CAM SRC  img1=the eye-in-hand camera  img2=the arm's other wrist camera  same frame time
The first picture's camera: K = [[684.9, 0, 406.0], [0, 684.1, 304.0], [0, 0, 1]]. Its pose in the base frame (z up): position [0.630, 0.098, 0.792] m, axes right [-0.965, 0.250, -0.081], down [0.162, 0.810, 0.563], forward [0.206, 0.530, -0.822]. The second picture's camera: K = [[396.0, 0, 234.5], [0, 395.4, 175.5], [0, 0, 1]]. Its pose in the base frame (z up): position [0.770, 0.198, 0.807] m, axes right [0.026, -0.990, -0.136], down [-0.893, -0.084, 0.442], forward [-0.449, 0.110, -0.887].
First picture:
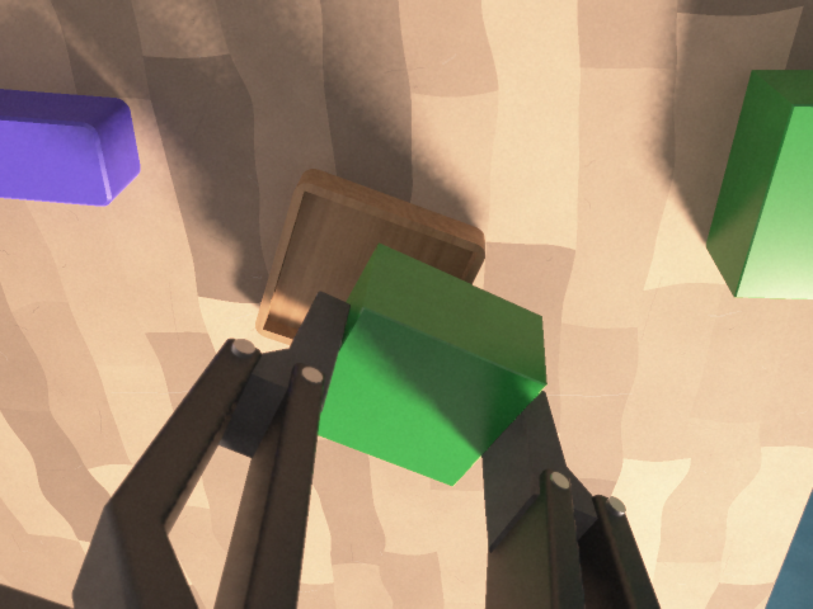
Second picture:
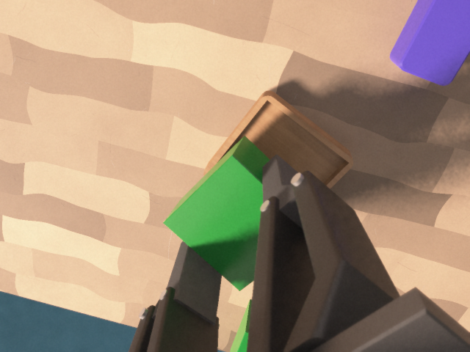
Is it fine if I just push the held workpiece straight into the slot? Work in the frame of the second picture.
Not yet. Swing the held workpiece's back end 5° right and 2° farther from the camera, pivoting on its leading end. Twist it 6° counterclockwise, as seen from its back end. Shift the held workpiece 11.4 mm right and 16.1 mm closer to the camera. Then push it straight in.
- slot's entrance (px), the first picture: [364, 293]
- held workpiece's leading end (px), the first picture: [422, 338]
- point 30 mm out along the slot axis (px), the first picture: [349, 356]
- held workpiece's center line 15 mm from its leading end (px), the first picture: [417, 375]
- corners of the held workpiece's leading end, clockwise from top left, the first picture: [378, 241], [542, 315], [457, 417], [313, 359]
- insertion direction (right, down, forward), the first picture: [0.08, -0.56, 0.82]
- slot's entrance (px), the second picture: [275, 169]
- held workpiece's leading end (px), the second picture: [247, 201]
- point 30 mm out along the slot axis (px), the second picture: [272, 198]
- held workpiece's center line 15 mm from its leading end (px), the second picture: [241, 215]
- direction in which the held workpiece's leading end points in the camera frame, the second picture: [0.21, -0.39, 0.89]
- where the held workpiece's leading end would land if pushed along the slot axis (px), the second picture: [249, 192]
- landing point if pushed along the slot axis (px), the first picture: [424, 319]

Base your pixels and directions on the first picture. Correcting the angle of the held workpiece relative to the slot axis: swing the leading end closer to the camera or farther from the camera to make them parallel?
farther

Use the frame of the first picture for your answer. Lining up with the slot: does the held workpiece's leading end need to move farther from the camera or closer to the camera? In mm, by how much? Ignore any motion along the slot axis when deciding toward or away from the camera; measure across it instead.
5.9 mm closer

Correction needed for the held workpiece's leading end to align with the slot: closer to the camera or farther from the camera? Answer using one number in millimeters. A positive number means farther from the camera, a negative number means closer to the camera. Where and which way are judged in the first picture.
-5.9
